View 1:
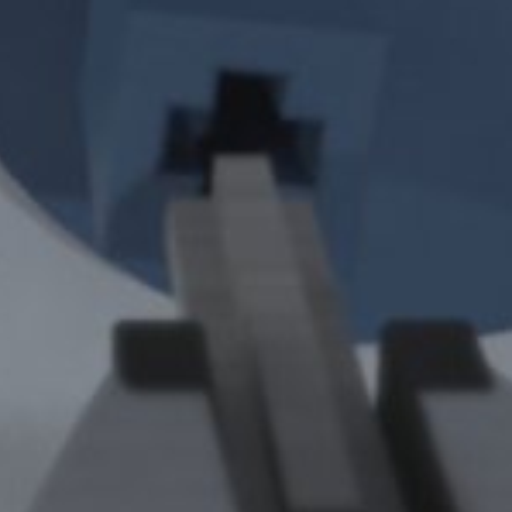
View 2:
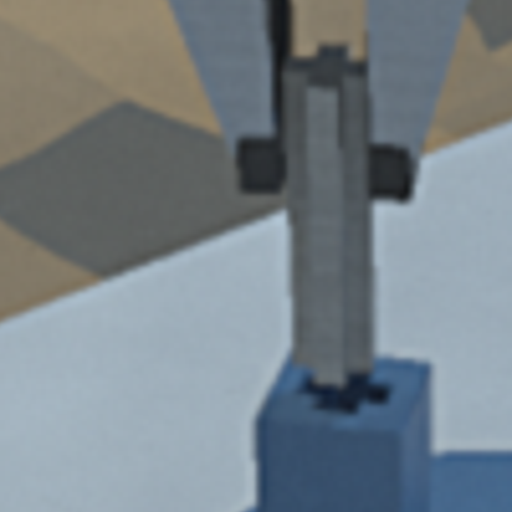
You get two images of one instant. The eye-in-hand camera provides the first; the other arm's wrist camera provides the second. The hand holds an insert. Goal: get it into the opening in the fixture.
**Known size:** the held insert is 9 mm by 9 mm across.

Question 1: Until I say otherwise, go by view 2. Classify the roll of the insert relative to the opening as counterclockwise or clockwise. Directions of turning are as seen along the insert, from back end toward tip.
Counterclockwise

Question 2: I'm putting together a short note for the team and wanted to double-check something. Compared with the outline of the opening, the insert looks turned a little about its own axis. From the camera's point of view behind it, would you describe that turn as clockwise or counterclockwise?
Counterclockwise

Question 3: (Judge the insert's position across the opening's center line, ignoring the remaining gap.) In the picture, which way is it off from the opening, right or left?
left

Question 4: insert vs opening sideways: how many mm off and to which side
1 mm, left

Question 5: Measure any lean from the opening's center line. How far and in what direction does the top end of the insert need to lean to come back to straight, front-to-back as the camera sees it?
7° away from the camera

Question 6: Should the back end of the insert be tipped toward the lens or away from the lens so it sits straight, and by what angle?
Away from the lens, 7°

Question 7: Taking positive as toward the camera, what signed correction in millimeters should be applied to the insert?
-3 mm

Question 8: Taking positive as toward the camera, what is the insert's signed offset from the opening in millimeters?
+3 mm
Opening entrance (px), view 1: (243, 150)
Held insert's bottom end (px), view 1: (237, 220)
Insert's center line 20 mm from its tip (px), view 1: (275, 386)
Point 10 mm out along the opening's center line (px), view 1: (261, 200)
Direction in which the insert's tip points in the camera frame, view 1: [0.00, -0.37, 0.93]
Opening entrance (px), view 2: (345, 387)
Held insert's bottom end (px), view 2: (334, 360)
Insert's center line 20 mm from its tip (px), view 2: (331, 212)
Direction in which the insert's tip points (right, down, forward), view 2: [-0.01, 0.76, 0.65]
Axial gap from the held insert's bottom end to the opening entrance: 5 mm
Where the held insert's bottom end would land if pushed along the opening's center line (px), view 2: (334, 400)
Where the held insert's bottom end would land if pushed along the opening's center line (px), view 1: (229, 193)

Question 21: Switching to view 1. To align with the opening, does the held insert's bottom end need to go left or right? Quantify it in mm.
2 mm right

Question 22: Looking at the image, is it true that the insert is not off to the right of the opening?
Yes

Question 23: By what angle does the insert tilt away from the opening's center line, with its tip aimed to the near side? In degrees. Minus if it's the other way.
7

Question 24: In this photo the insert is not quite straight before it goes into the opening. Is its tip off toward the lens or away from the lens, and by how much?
Toward the lens, 7°
